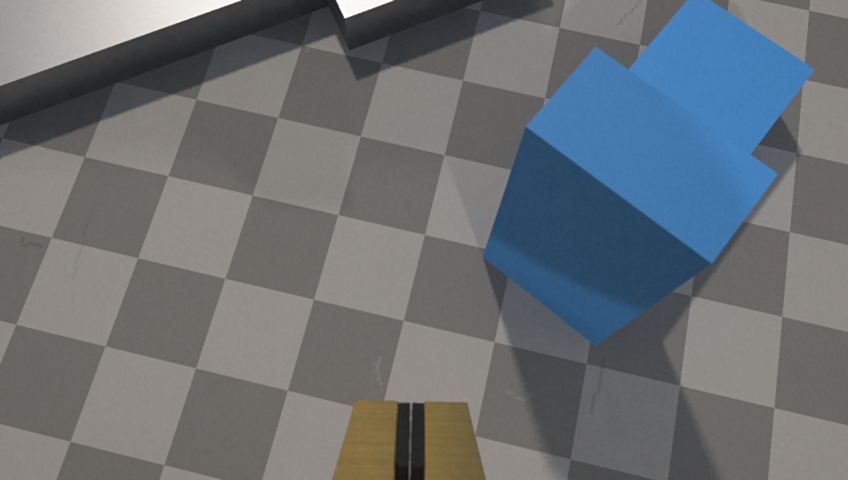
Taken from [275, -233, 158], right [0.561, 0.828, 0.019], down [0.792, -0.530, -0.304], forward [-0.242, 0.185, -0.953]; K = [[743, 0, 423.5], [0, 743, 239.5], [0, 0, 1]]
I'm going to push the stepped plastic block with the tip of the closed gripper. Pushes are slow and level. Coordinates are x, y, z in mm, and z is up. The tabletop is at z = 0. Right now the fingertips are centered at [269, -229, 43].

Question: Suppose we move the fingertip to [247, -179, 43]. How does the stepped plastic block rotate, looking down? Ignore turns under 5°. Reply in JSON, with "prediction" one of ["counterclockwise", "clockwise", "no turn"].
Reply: {"prediction": "clockwise"}

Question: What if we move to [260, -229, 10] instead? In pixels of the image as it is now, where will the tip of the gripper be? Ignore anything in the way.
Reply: [384, 401]

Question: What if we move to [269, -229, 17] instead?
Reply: [410, 439]
